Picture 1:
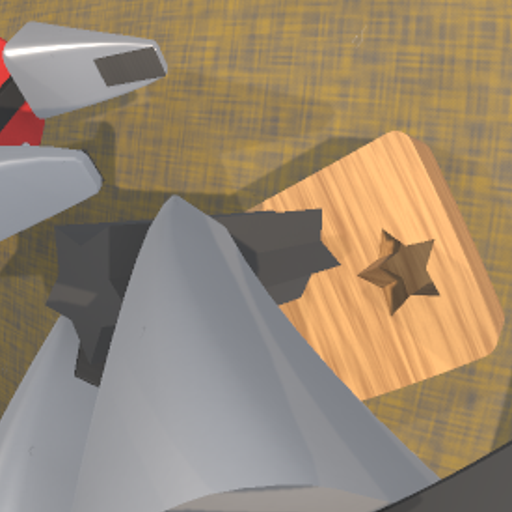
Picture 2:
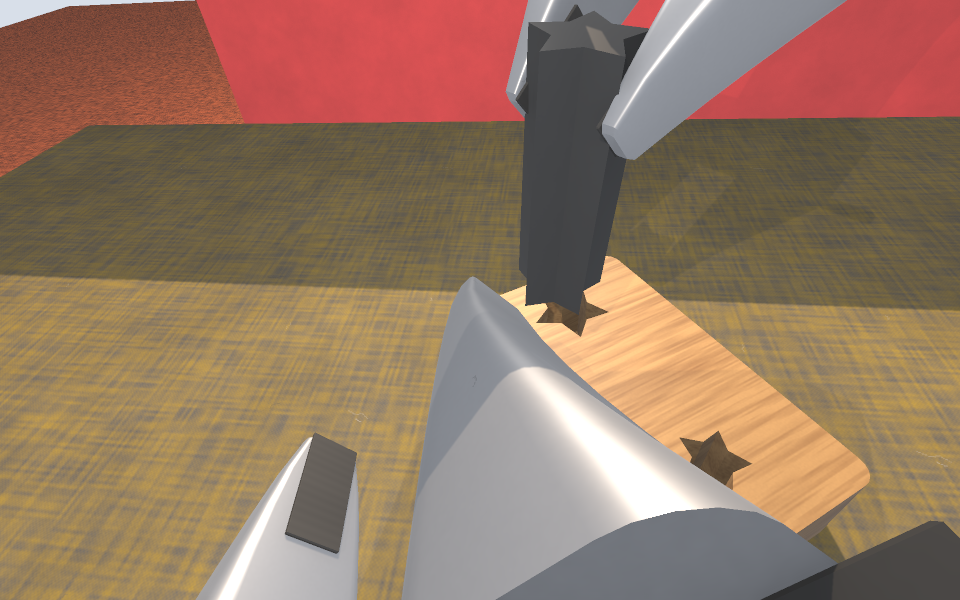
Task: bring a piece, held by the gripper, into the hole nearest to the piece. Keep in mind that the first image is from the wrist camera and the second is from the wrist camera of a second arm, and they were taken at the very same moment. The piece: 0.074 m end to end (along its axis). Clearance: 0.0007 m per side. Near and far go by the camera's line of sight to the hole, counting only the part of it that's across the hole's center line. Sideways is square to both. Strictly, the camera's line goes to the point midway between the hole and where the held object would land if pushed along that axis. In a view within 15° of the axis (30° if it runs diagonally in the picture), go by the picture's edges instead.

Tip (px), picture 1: (298, 249)
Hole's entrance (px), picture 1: (400, 271)
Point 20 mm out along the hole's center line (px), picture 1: (383, 280)
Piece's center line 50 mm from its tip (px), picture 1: (176, 273)
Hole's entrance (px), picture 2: (569, 309)
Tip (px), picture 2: (556, 284)
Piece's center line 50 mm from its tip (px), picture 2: (574, 140)
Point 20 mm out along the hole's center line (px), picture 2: (572, 270)
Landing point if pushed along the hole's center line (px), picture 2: (552, 351)
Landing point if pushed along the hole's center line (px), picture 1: (339, 241)

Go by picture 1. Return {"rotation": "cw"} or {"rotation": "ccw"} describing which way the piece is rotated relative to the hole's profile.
{"rotation": "ccw"}

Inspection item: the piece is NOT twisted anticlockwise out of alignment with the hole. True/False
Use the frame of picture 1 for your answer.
False

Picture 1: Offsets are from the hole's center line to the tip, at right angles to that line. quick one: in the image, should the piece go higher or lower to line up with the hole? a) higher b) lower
b

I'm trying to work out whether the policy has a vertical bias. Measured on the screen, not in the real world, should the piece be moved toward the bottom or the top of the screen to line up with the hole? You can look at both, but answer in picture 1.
Bottom

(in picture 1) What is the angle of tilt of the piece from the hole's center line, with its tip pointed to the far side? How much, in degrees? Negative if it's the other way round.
-5

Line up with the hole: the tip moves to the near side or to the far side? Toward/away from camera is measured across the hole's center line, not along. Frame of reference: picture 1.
Near side

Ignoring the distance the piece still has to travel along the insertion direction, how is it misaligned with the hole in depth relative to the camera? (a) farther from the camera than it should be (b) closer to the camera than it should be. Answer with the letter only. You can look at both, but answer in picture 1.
a

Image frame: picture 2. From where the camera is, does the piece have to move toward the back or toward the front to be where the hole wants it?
back

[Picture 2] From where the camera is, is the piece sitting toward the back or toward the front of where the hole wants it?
front
